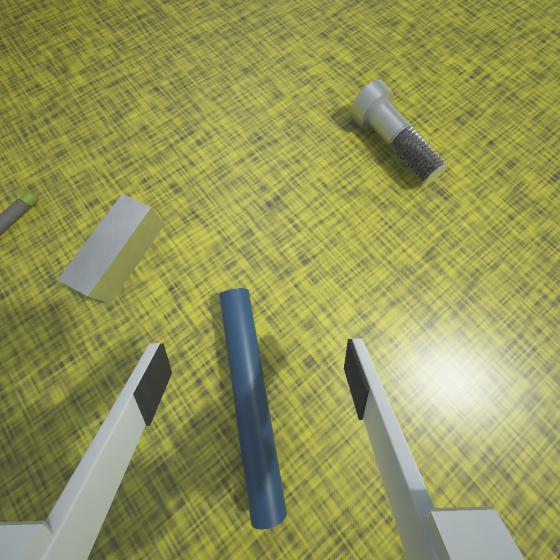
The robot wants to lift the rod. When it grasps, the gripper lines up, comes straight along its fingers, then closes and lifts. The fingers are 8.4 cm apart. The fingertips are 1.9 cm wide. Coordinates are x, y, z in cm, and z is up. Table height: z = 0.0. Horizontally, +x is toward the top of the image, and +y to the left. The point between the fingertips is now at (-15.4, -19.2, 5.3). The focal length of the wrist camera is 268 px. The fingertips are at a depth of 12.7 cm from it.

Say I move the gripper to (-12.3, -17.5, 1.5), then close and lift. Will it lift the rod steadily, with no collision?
Yes.
